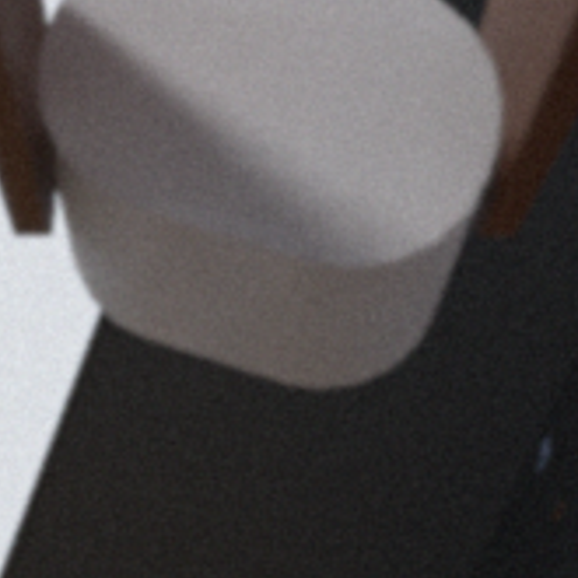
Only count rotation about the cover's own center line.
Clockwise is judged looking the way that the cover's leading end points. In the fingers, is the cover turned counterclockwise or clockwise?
clockwise
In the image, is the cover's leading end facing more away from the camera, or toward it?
away
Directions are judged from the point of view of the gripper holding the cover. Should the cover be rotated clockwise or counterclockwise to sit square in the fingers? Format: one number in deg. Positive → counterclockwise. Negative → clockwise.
+19
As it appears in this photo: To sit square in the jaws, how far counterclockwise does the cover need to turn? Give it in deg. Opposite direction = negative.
+19
